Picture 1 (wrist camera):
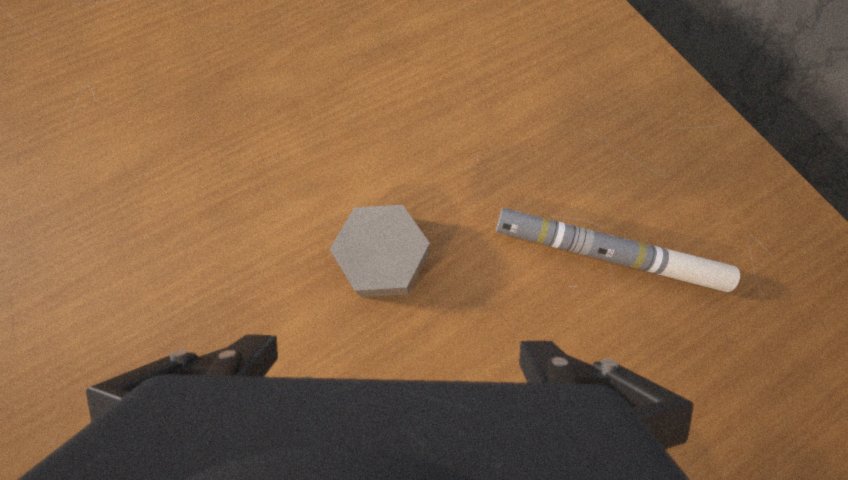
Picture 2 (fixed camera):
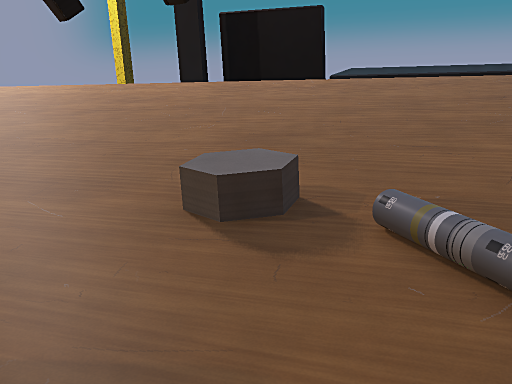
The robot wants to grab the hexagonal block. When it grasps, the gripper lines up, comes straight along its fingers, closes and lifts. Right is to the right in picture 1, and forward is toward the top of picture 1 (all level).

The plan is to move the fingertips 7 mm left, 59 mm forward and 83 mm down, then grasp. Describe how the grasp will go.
It's held firmly, and lifts cleanly.

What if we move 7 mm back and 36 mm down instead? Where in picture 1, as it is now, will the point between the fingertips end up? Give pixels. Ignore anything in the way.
(403, 369)

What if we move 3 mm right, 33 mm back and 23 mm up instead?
(399, 470)

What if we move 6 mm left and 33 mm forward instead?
(384, 261)

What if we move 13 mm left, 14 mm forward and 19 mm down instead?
(371, 316)
